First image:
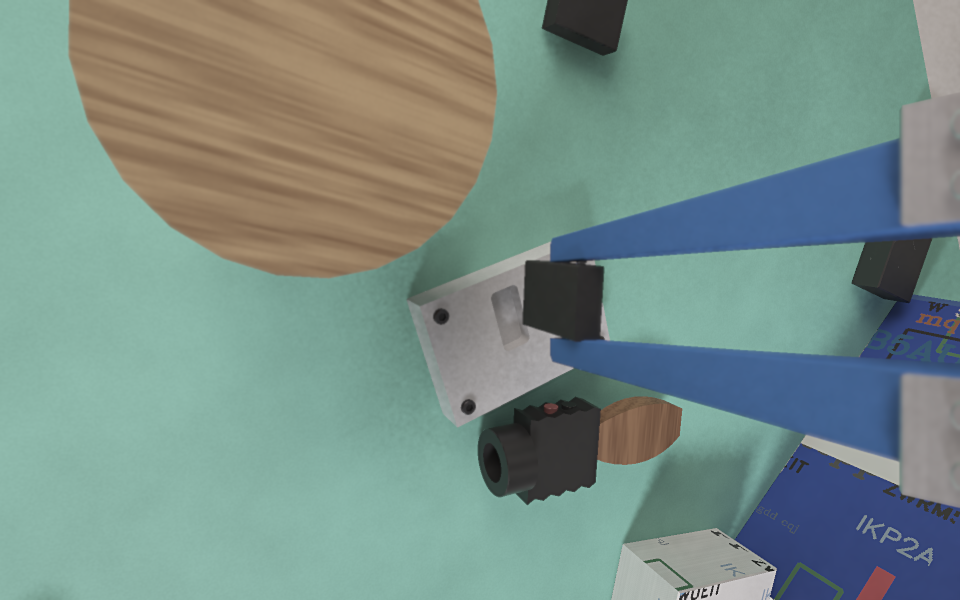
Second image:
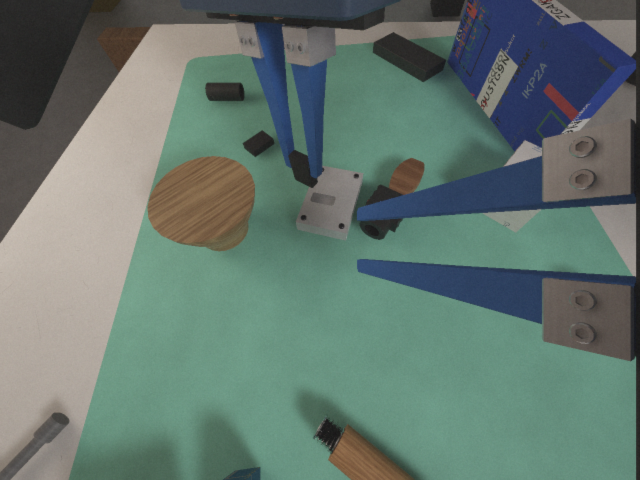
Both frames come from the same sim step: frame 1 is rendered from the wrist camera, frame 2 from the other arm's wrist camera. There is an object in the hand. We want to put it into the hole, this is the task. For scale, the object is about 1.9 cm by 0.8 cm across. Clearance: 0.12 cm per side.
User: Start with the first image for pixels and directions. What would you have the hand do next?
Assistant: Tilt the object's back end 3.1 degrees down in the image and 3.1 degrees away from the camera, pivoting on its leading end. Roll it 20.2 degrees counterclockwise, as seen from its back end. Shift the object 10.2 mm down in the image and 8.7 mm away from the camera. Then push it straight in.
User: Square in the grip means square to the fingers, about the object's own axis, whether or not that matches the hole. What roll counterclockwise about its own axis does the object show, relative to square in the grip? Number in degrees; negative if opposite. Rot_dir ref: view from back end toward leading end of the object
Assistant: 1.1
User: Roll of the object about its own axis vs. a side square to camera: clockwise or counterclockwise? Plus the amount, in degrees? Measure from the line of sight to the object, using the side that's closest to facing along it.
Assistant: 10.8 degrees counterclockwise
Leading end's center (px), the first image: [535, 292]
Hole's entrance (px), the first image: [510, 318]
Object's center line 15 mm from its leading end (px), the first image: [564, 298]
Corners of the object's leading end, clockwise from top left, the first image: [524, 260], [548, 260], [545, 324], [522, 325]
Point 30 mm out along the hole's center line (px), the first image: [562, 341]
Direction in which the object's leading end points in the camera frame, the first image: [-0.42, -0.12, 0.90]
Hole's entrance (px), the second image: [323, 199]
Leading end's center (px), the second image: [306, 180]
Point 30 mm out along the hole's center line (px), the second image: [321, 176]
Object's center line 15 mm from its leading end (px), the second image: [303, 167]
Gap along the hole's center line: 21.0 mm
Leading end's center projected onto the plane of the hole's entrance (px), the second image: [308, 196]
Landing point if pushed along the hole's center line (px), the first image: [500, 281]
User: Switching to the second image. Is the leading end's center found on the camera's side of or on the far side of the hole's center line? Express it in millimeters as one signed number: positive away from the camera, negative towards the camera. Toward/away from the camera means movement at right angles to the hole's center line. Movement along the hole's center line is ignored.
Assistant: 4.7
